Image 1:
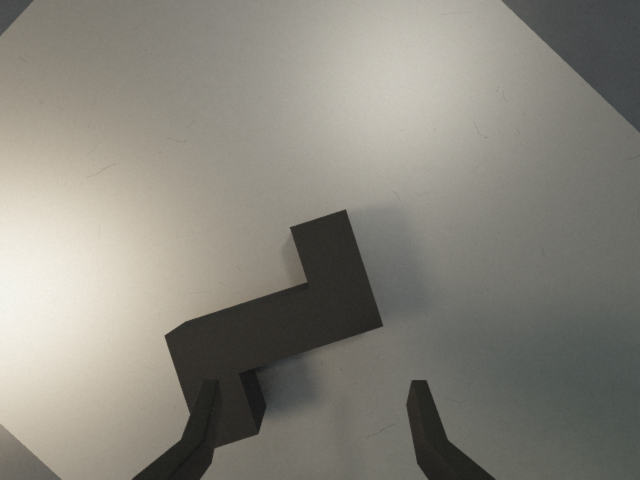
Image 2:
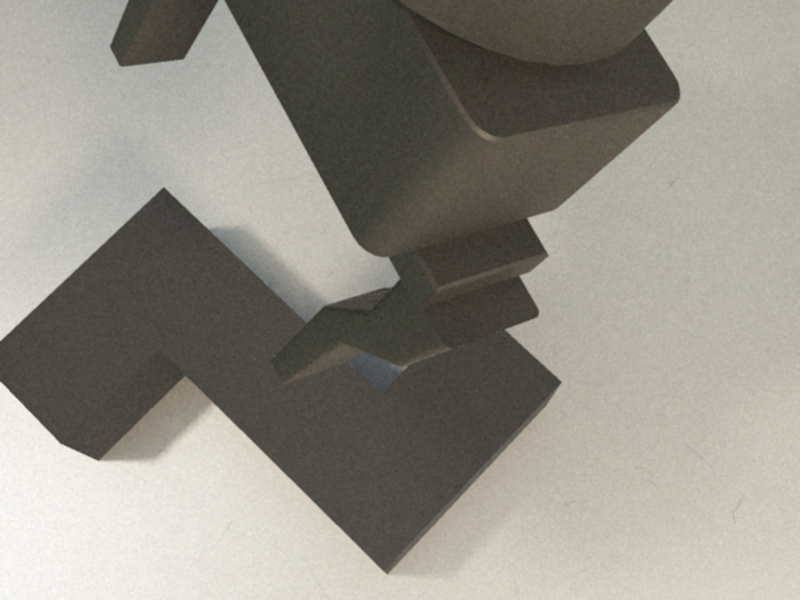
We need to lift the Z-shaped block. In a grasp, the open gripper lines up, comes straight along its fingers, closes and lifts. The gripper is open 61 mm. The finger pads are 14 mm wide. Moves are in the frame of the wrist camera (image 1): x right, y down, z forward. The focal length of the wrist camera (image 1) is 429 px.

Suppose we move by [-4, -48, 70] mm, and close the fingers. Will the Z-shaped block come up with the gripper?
Yes.

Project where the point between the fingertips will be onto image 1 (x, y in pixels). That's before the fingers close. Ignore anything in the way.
[309, 243]

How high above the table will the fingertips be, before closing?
16 mm
